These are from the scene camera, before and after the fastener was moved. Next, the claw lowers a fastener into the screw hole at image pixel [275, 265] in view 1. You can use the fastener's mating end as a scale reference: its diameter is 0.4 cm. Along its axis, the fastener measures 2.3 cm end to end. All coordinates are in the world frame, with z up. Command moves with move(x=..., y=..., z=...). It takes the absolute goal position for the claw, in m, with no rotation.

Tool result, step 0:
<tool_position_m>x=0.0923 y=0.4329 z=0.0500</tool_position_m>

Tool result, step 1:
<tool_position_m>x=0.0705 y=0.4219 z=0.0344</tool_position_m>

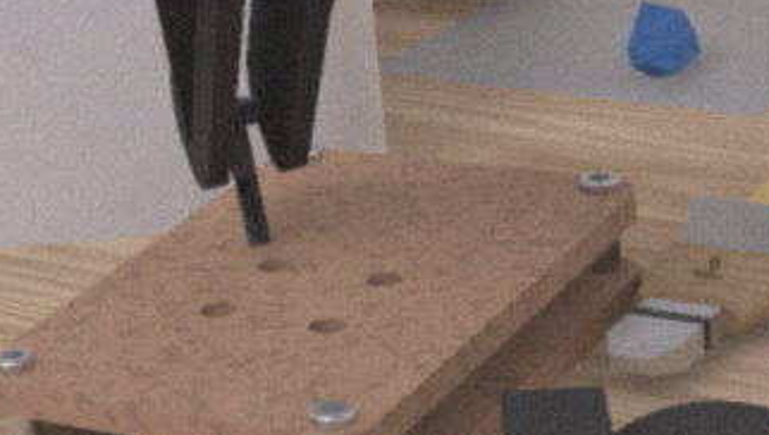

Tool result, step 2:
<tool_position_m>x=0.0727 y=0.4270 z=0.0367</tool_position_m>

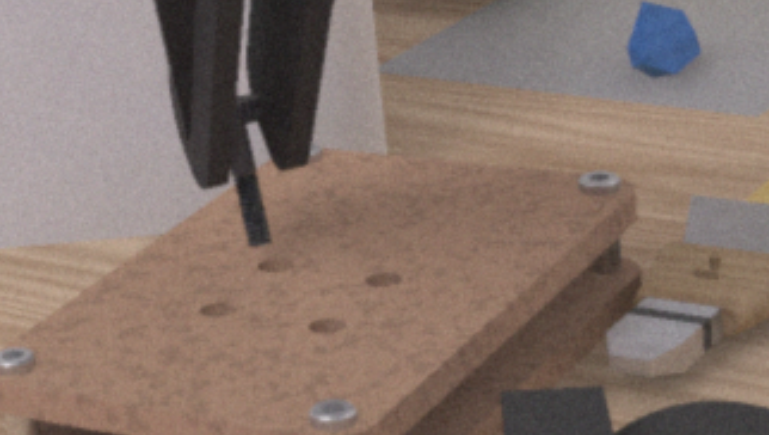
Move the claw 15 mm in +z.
move(x=0.0727, y=0.4270, z=0.0517)
